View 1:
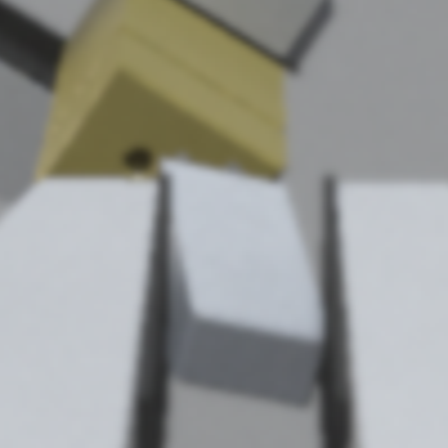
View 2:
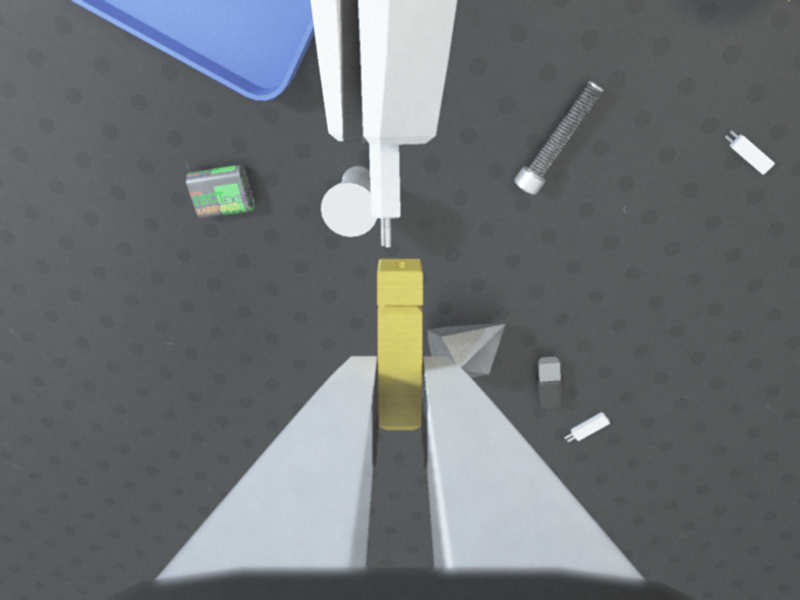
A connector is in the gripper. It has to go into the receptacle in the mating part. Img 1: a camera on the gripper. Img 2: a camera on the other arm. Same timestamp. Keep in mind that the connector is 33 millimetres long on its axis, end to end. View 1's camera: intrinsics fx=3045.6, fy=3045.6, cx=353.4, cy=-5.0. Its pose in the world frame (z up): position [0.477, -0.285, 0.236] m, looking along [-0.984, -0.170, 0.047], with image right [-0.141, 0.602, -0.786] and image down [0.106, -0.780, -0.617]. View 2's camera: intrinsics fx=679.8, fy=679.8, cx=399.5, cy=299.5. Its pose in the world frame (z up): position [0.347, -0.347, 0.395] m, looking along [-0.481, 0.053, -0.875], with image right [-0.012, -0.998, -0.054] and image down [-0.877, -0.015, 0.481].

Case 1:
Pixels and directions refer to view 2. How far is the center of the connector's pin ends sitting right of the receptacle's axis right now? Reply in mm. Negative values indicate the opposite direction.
-3.2
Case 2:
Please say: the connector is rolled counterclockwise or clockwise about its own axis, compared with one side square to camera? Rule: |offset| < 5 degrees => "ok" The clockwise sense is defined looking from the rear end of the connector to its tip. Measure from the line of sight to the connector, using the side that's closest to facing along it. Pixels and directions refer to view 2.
Counterclockwise
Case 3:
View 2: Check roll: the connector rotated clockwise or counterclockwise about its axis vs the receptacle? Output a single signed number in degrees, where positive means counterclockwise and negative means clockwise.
+18.8
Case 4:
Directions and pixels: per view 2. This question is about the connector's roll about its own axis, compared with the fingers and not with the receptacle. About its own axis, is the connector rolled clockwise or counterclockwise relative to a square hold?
Clockwise
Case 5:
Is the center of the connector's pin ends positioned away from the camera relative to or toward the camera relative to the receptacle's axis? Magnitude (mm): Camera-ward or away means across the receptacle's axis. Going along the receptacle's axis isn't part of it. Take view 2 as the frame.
Away, 1.7 mm
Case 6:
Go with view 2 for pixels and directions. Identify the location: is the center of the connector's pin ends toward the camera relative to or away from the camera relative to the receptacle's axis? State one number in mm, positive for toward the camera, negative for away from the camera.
-1.7
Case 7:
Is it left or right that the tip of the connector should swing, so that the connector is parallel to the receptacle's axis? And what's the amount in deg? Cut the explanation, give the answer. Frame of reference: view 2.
Left, 1.1 degrees
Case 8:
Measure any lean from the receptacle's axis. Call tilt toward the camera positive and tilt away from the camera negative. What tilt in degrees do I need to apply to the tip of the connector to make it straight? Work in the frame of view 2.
-5.5°
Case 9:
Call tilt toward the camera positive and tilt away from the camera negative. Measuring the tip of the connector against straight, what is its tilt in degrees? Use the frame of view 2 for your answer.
+5.5°
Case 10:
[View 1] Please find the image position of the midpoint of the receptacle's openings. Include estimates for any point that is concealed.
(160, 175)
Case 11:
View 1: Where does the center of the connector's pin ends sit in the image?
(206, 168)
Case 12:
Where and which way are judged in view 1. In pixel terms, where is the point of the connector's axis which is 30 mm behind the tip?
(246, 339)
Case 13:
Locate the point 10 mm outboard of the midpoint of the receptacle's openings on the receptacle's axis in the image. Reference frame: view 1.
(156, 221)
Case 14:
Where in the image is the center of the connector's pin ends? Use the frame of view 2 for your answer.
(386, 246)
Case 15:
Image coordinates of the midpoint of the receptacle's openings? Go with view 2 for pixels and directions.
(400, 265)
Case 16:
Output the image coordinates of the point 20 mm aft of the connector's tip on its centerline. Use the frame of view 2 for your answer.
(384, 160)
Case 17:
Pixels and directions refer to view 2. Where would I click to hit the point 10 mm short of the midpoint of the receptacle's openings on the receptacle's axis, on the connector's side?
(400, 223)
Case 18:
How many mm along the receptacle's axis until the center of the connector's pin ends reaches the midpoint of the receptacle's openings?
4.3 mm
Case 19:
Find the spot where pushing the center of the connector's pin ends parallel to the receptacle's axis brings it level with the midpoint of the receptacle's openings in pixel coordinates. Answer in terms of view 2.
(386, 263)
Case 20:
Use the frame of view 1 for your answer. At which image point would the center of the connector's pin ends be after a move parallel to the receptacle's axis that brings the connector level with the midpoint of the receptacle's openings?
(207, 150)
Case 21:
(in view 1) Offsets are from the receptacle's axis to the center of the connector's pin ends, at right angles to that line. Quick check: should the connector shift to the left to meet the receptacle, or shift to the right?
It should shift to the left.
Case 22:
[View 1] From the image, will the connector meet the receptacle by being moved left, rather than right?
Yes
